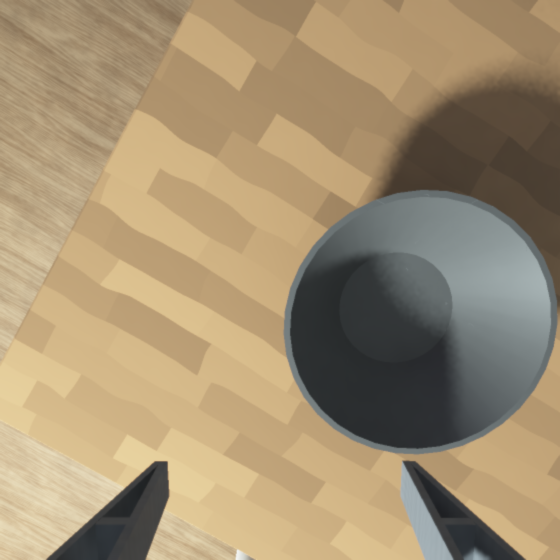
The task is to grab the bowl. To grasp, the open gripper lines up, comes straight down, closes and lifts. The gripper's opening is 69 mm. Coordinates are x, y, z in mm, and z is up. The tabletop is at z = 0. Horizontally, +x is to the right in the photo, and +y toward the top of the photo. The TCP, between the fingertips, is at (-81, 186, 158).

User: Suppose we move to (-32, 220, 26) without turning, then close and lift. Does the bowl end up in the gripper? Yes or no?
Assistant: No

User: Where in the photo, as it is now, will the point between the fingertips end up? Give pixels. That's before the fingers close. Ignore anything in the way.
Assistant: (366, 285)

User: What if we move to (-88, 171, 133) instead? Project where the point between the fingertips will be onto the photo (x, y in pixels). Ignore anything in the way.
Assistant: (264, 471)

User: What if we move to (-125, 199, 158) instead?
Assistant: (135, 435)

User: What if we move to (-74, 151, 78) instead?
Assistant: (298, 440)

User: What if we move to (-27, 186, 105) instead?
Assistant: (411, 398)

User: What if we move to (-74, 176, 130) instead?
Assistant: (304, 453)

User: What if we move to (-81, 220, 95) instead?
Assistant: (284, 313)

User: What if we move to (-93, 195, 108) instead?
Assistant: (254, 380)

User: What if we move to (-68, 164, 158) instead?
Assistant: (327, 542)
